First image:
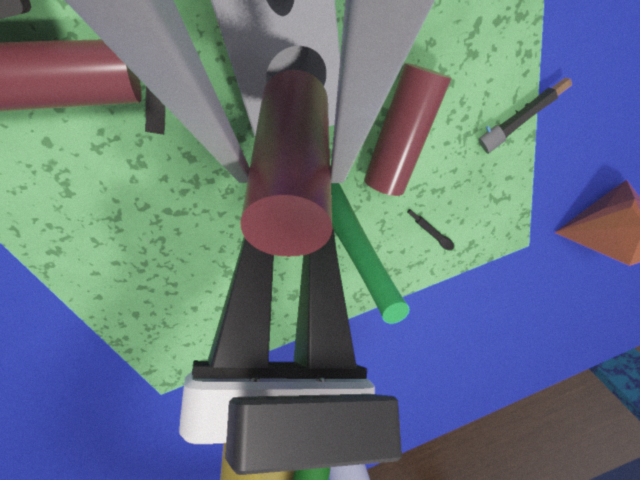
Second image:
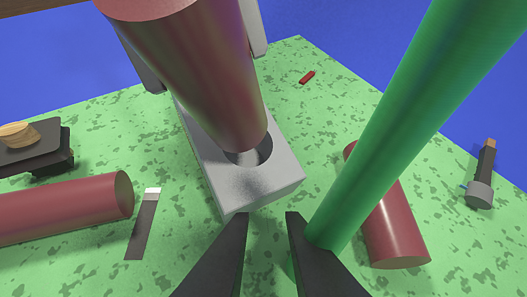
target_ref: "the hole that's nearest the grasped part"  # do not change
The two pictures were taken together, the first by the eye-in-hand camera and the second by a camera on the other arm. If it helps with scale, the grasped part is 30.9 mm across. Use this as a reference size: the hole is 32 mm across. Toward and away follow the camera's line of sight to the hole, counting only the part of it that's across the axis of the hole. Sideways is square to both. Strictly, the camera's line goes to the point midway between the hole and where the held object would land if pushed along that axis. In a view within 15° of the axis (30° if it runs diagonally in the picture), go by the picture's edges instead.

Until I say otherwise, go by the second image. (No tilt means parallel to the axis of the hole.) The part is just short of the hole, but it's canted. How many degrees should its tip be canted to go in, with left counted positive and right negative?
+15°
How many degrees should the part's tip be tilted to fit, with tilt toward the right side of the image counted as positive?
-15°
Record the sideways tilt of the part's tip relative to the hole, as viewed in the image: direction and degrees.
Right, 15°
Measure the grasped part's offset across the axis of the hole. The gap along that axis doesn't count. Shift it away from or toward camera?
Away
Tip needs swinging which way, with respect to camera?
Toward the camera.
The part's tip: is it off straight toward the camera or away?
Away, by 7°.
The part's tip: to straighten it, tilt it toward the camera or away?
Toward, by 7°.
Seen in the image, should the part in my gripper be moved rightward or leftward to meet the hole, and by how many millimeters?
Rightward, 6.4 mm
